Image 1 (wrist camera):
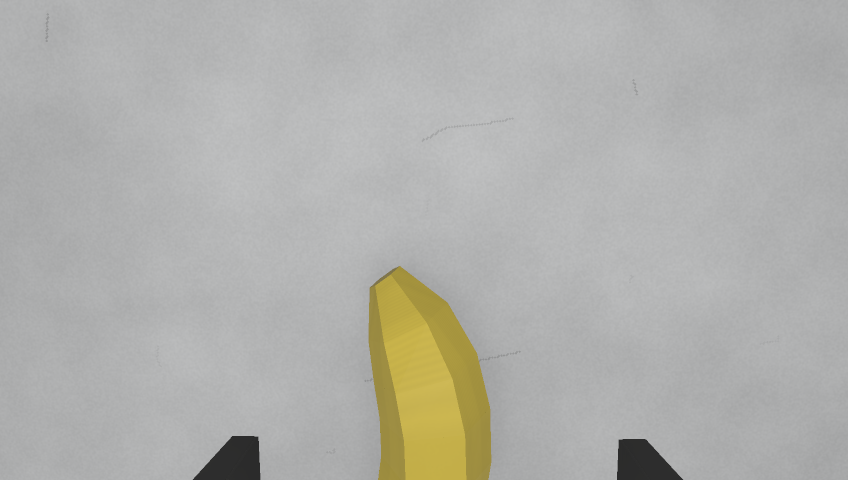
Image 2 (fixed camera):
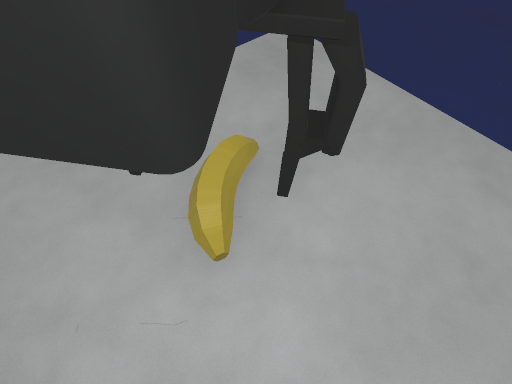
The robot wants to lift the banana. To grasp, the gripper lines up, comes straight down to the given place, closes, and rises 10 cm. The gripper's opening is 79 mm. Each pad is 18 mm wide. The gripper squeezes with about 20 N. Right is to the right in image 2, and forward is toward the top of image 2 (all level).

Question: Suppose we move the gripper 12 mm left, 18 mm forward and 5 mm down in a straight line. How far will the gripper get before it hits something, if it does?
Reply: All the way
